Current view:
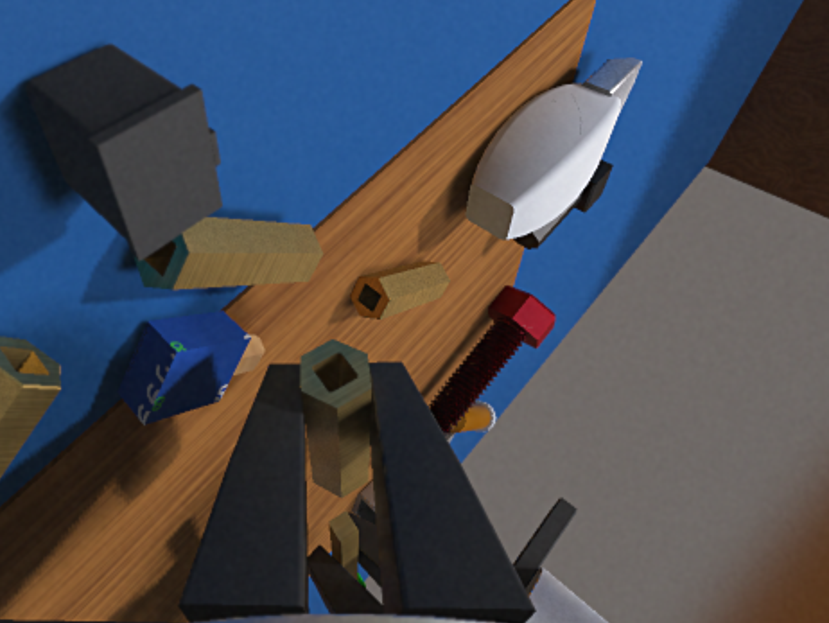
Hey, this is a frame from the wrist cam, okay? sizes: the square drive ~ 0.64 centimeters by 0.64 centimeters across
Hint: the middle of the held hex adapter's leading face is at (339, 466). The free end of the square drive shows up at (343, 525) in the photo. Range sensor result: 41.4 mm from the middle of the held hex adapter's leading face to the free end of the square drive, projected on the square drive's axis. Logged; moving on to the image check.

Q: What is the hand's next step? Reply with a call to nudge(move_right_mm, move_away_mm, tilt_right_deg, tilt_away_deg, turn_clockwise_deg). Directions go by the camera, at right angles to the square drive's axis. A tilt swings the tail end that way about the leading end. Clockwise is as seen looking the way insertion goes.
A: nudge(0.1, 0.1, 0, 0, 0)
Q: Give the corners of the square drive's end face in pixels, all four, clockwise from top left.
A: (328, 521), (346, 510), (358, 529), (340, 541)
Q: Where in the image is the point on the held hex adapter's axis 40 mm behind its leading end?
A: (335, 380)
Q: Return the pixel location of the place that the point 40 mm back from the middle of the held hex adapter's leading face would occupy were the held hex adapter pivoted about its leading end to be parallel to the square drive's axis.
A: (335, 380)
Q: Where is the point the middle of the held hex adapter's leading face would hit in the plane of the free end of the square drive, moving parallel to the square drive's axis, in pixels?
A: (342, 526)
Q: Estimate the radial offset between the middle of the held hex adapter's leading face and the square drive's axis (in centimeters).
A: 0.02 cm
